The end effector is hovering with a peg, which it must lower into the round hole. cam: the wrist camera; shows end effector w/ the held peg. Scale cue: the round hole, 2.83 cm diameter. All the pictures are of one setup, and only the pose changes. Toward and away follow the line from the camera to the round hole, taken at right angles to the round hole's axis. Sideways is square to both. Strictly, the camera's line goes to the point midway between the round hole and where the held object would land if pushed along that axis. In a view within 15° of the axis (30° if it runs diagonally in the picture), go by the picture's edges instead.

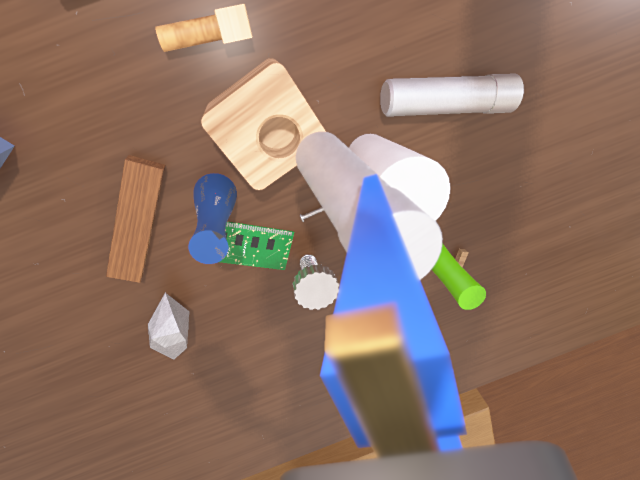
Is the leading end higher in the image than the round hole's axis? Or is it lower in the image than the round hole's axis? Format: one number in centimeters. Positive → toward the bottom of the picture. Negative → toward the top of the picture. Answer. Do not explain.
-0.5
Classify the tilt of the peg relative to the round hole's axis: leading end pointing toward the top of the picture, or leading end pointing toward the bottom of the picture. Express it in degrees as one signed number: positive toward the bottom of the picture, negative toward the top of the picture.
-1
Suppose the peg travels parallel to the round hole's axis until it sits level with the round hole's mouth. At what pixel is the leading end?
(302,130)

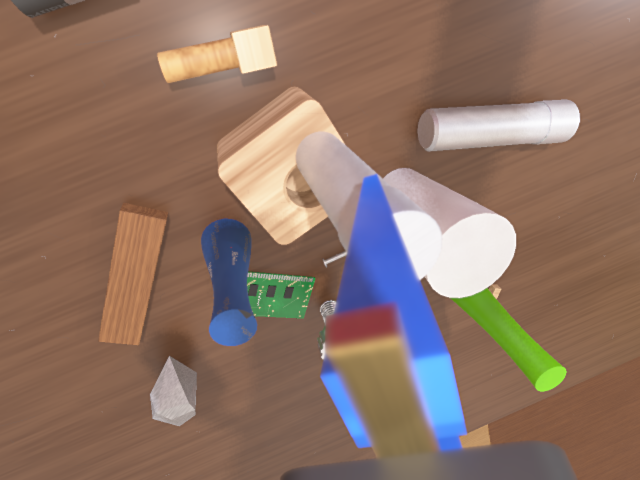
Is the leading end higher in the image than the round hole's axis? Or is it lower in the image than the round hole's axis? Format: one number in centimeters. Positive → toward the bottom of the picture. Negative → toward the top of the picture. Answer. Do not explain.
-1.8
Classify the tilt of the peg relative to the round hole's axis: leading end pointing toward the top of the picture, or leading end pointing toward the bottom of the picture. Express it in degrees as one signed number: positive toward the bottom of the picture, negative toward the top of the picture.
0
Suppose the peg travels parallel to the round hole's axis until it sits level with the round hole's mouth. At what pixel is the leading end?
(319,155)

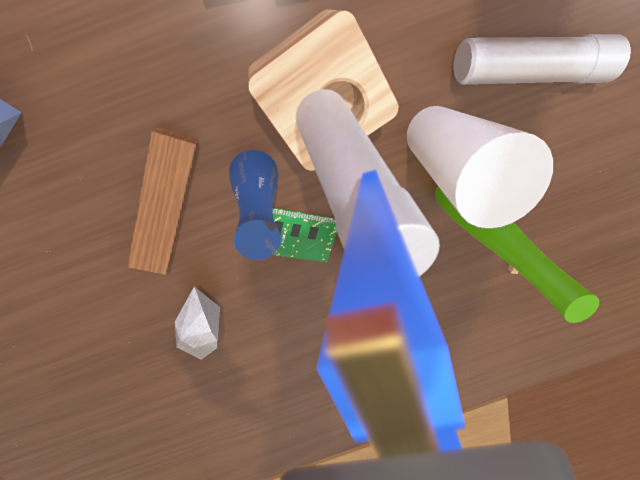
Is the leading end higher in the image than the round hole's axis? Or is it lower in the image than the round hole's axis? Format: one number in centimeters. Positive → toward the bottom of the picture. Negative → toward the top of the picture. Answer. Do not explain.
-0.2
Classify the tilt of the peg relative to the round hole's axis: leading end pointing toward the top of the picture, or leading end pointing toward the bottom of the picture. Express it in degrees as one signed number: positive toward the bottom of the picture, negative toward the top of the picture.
-12
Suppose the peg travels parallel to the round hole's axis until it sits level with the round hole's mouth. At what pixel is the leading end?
(315,106)

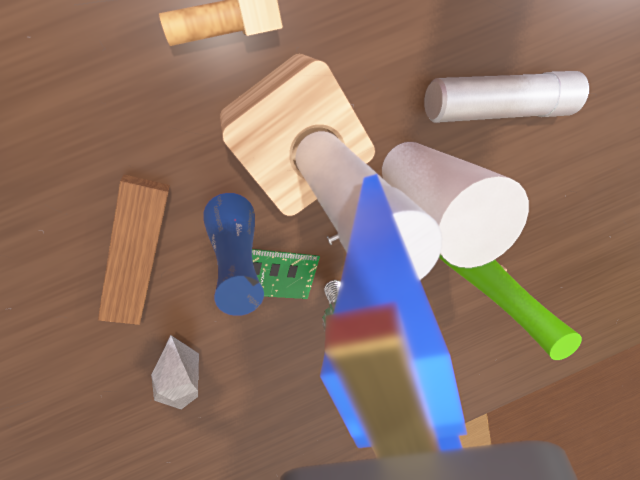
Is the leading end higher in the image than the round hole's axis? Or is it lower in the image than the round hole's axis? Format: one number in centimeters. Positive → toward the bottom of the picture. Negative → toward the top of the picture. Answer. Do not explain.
0.0
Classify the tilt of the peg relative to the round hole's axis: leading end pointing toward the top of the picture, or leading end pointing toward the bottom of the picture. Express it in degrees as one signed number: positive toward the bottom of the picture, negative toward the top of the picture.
0
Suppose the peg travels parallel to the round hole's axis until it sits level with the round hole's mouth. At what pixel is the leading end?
(318,154)

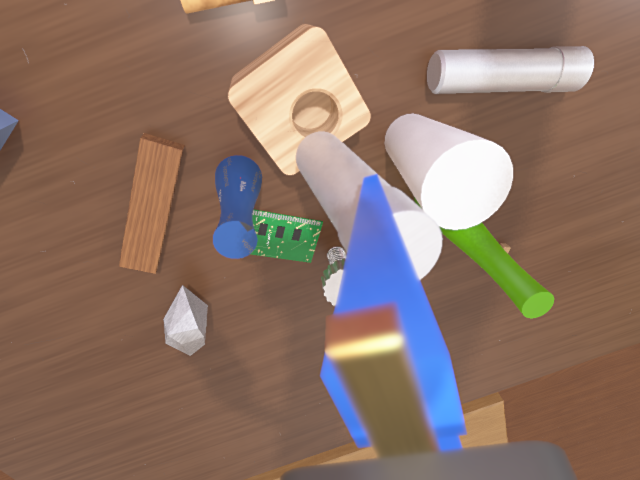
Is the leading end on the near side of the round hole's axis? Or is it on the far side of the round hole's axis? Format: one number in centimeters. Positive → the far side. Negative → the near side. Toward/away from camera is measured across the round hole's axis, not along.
+1.1
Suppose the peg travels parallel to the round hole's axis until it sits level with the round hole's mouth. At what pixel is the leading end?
(311,139)

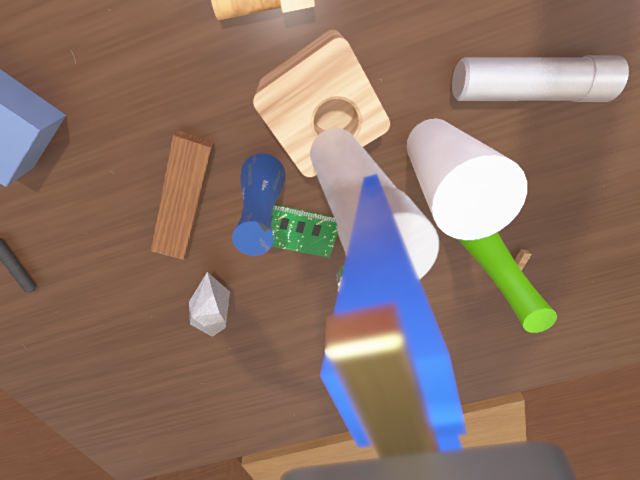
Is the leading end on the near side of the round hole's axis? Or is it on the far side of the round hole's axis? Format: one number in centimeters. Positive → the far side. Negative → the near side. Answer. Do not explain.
+0.4
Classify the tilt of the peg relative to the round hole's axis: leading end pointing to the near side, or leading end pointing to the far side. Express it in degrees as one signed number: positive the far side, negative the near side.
+1
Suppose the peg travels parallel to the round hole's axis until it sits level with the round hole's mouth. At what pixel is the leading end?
(328,131)

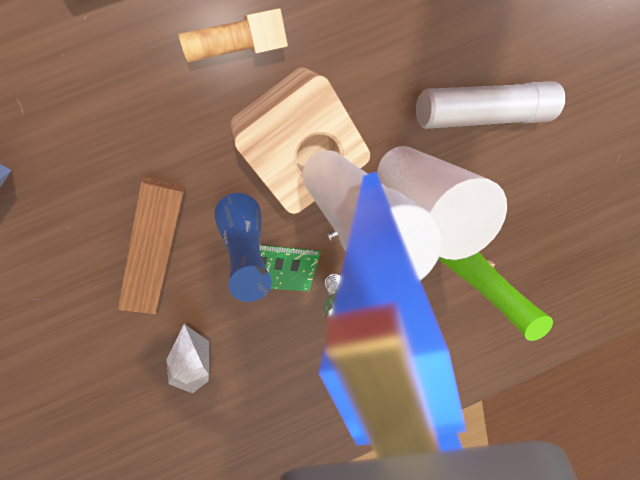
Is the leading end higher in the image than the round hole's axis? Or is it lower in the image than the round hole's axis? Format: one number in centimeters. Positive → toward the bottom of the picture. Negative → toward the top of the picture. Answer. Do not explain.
+0.1
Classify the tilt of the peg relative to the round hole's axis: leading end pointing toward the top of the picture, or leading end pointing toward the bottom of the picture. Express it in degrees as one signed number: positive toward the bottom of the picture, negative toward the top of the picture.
+6
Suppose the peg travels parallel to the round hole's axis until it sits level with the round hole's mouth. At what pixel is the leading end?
(314,159)

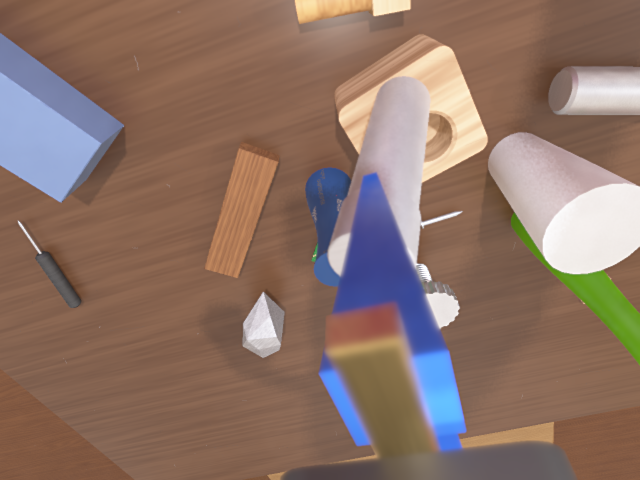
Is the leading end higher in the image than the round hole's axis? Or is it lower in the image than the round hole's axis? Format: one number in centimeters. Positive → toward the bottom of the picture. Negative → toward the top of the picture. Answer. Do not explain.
-2.3
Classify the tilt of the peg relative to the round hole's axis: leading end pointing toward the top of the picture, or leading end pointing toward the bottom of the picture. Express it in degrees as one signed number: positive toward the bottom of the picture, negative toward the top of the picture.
-15
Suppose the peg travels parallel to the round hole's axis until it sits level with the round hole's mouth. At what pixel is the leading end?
(399,96)
